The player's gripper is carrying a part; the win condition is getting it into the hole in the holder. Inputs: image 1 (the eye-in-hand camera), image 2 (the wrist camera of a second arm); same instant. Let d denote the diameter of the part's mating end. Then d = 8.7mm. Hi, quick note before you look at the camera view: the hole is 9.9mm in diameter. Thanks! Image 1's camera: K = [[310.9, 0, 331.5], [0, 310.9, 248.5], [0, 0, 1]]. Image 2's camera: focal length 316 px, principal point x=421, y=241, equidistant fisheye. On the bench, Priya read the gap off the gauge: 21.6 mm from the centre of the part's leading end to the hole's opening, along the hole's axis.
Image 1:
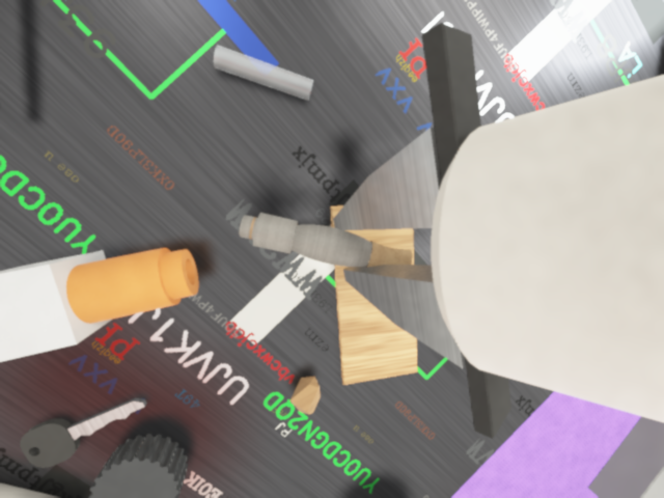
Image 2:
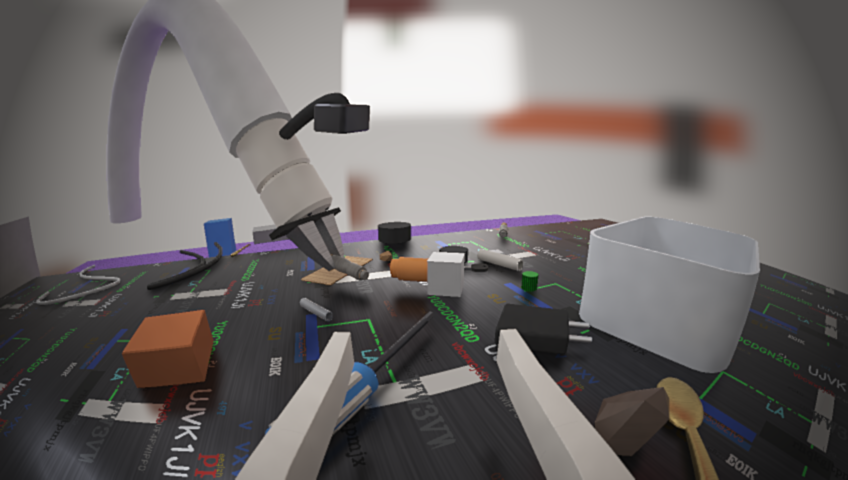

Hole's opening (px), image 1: x=190, y=271
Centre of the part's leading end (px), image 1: x=242, y=225
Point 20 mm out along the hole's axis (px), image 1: x=244, y=260
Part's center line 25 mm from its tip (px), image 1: x=305, y=240
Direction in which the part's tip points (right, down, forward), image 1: [-0.97, -0.22, -0.09]
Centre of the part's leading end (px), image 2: x=366, y=275
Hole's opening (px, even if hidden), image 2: x=392, y=268
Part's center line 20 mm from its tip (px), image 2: x=351, y=269
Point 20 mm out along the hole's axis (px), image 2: x=372, y=266
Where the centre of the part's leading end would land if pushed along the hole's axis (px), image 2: x=388, y=277
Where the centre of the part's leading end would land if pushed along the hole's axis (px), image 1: x=184, y=237

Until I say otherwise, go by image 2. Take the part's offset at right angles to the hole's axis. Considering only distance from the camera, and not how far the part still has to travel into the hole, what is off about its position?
It is too close to the camera

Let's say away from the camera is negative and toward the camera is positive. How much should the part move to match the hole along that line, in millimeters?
-10.4 mm

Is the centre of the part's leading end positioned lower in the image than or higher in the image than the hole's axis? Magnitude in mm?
8.7 mm lower

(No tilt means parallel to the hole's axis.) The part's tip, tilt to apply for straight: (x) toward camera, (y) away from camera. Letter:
y

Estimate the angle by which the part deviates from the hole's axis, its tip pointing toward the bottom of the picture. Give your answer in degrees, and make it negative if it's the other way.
14.6

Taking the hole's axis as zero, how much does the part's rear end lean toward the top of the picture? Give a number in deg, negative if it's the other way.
14.6

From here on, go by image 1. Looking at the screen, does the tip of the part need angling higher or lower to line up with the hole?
Lower
